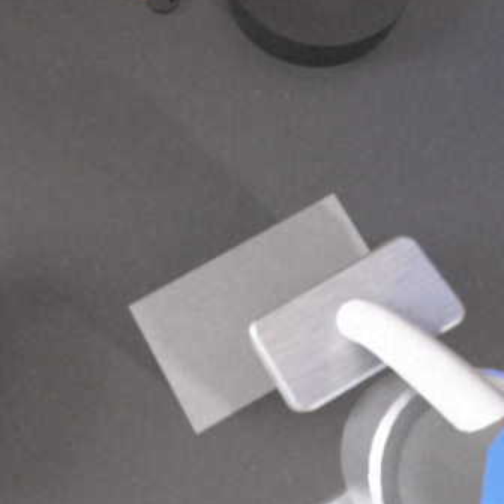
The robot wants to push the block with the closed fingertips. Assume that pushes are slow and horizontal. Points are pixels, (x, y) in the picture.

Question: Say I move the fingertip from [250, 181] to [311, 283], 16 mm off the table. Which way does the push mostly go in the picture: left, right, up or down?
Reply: down

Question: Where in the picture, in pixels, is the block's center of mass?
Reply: [257, 317]

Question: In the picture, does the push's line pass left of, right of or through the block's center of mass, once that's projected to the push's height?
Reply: Right of it

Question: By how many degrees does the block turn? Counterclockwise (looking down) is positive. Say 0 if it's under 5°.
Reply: -31
